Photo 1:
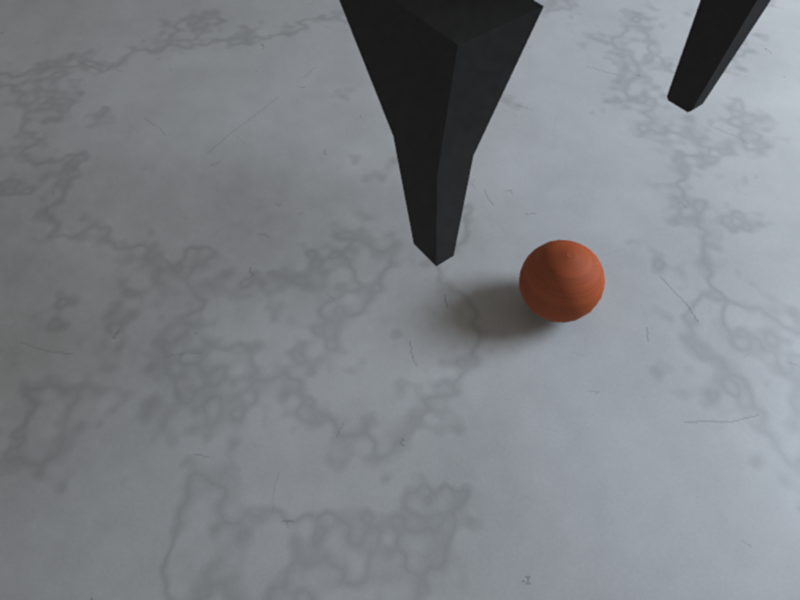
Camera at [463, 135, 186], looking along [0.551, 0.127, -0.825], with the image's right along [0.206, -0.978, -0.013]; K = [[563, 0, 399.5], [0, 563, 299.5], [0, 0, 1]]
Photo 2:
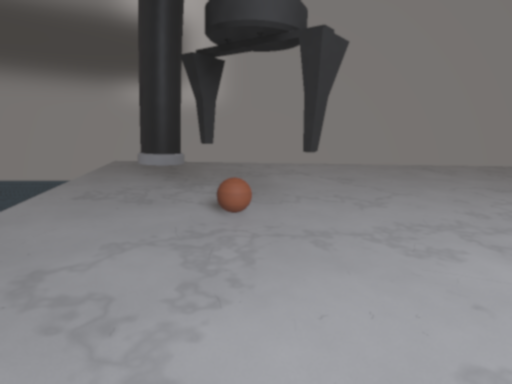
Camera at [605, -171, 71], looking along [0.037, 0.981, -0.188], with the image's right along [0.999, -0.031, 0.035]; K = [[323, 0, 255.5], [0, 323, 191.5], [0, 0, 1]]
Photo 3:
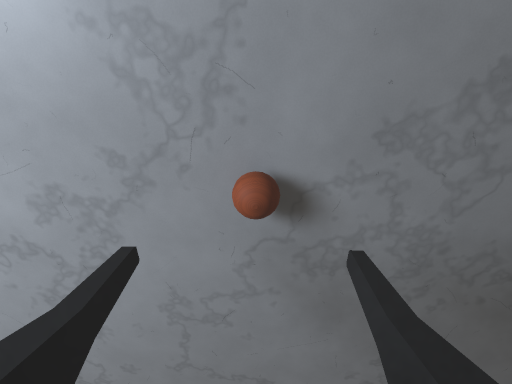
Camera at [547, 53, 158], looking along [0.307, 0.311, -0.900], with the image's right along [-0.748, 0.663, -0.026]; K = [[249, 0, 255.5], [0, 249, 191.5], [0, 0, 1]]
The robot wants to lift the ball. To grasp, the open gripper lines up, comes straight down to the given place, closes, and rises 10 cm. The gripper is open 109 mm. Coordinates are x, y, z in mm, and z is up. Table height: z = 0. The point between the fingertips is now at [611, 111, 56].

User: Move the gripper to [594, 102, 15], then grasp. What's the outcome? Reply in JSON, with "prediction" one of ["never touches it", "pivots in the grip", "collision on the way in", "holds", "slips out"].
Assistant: {"prediction": "holds"}

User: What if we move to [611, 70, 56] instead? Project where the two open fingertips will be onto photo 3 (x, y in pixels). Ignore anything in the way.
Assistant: [68, 199] and [298, 202]

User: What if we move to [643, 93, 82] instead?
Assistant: [38, 302] and [281, 307]

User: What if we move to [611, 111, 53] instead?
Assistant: [140, 249] and [345, 253]

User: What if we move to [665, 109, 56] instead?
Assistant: [79, 298] and [264, 302]
